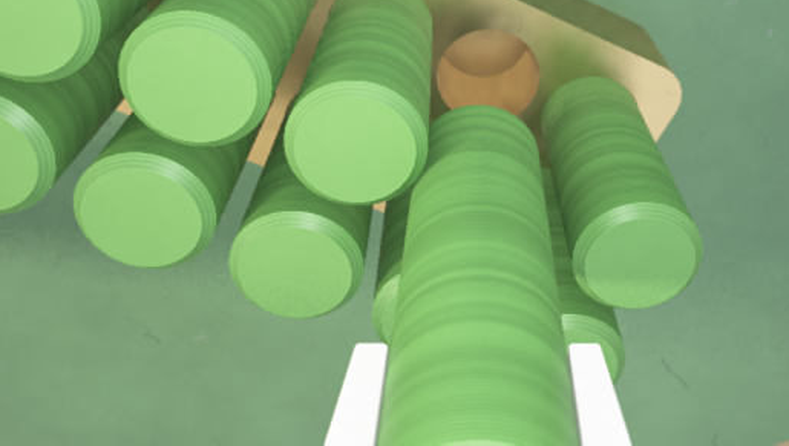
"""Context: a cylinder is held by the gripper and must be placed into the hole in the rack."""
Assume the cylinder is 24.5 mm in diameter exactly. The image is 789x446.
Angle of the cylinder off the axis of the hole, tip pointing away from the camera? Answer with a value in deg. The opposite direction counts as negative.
0.8
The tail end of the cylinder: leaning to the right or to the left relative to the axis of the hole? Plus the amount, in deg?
2.0° left
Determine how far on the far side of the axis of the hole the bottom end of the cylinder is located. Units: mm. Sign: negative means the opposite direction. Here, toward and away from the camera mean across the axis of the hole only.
1.5
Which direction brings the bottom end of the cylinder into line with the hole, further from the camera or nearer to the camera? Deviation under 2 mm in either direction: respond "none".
none
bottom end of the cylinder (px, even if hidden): [477, 154]
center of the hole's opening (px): [488, 77]
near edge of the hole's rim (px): [484, 29]
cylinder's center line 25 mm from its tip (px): [477, 225]
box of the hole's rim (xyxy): [436, 29, 539, 122]
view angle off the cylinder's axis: 29.7°
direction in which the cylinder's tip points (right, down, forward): [0.00, -0.41, 0.91]
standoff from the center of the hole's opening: 33.2 mm
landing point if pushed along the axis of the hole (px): [472, 84]
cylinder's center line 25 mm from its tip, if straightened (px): [483, 226]
